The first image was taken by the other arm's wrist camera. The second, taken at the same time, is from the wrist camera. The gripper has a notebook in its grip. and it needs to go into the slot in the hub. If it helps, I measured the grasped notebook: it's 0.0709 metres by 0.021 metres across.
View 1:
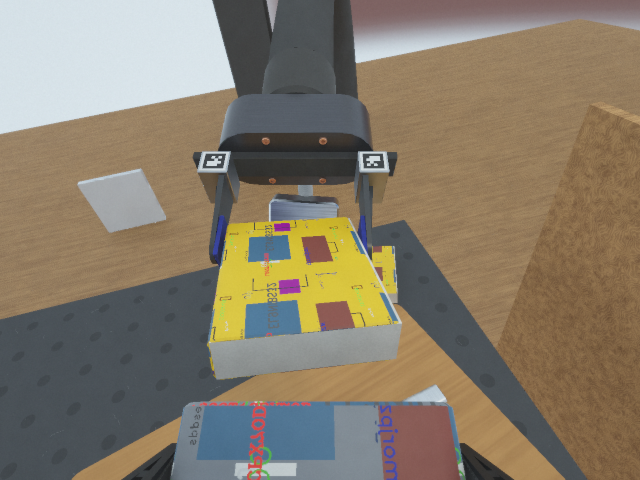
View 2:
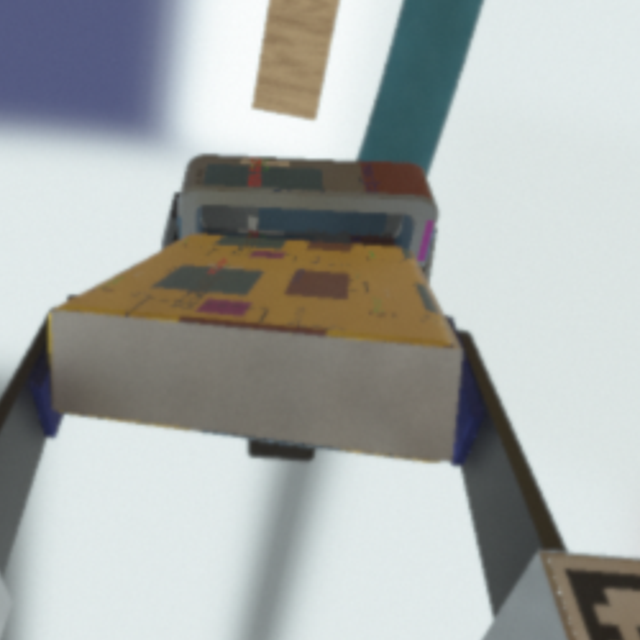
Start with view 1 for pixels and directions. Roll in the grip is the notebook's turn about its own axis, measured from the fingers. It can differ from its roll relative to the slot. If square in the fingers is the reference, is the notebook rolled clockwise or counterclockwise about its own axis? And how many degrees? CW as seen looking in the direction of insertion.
counterclockwise, 1°

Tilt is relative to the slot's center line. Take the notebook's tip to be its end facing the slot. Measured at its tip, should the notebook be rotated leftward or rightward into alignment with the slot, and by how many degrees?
Leftward, 8°

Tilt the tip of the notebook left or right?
Left

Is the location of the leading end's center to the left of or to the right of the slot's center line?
left

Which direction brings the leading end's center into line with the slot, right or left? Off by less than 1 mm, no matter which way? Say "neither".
right

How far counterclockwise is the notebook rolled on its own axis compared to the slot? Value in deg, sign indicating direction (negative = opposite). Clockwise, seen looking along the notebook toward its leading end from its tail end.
3

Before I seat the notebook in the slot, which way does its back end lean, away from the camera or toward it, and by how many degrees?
Away from the camera, by 28 degrees.

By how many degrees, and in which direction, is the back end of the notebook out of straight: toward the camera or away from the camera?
28°, away from the camera

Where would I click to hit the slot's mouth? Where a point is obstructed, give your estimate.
(316, 407)

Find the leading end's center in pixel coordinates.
(307, 351)

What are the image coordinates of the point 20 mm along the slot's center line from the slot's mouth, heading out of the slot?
(317, 349)

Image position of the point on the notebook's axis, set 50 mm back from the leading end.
(295, 274)

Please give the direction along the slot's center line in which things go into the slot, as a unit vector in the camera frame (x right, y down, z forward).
[0.00, 0.85, -0.53]

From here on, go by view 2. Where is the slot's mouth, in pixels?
(302, 236)

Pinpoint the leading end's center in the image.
(293, 273)

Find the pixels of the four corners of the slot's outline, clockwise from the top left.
(195, 203), (417, 214), (404, 268), (196, 257)

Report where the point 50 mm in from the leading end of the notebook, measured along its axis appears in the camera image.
(270, 317)

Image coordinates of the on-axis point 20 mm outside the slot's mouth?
(304, 275)

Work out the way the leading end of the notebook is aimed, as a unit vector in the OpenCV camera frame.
[0.21, -0.14, 0.97]

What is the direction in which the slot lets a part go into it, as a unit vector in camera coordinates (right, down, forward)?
[0.07, -0.59, 0.80]

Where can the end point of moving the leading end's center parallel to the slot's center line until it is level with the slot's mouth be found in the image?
(292, 236)

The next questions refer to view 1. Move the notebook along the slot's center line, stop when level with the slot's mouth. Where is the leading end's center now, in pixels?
(306, 407)

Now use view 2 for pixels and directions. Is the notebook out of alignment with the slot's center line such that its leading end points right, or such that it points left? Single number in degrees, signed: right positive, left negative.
6

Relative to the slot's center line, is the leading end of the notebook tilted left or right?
right
